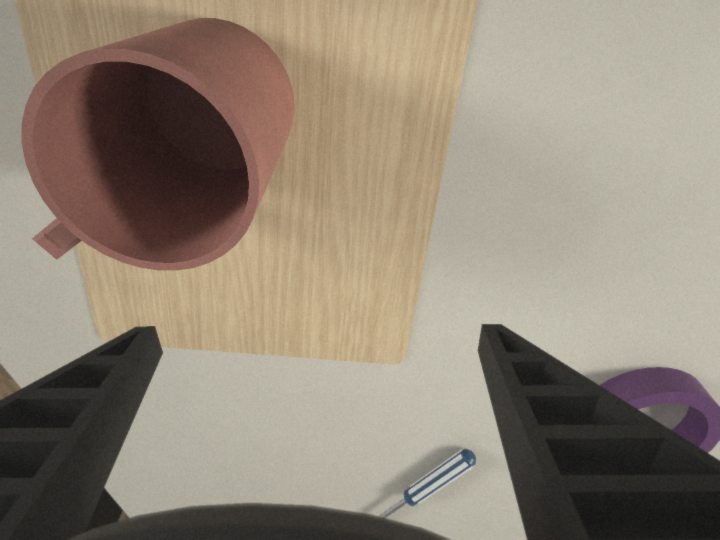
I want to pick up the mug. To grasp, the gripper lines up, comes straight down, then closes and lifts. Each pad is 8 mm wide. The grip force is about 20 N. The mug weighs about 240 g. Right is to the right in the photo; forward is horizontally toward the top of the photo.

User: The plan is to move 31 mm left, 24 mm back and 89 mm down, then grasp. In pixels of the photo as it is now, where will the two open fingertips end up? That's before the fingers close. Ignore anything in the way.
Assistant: (175, 242) and (351, 241)

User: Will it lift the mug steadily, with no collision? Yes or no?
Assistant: No
